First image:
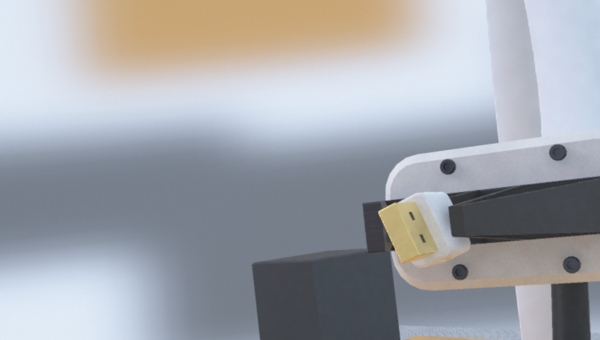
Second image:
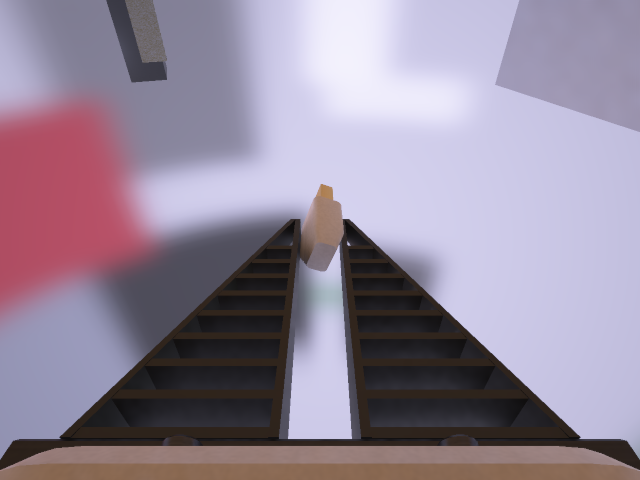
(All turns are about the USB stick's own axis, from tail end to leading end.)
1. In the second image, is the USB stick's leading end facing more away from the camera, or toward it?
Away

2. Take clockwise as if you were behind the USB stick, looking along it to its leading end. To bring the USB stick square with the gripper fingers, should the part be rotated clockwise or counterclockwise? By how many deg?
Counterclockwise, 20.2°
